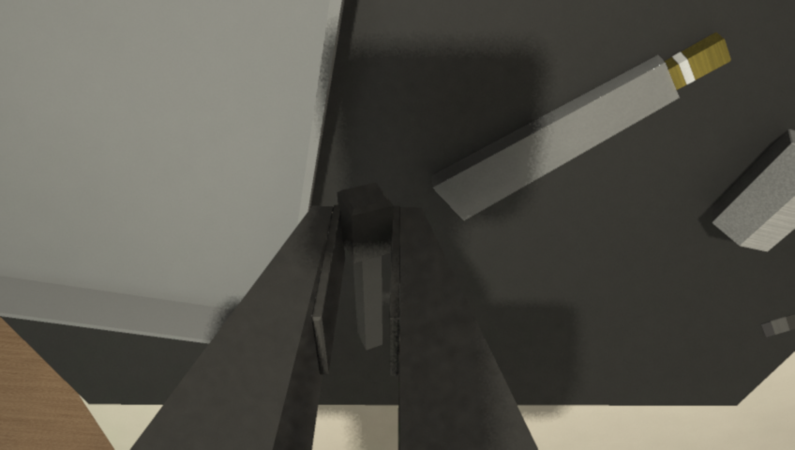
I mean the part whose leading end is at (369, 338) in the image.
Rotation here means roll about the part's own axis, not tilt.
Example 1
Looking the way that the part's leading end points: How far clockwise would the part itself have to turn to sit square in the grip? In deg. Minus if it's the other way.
+24
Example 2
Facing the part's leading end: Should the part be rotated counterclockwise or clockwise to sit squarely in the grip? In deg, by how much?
Counterclockwise, 24°
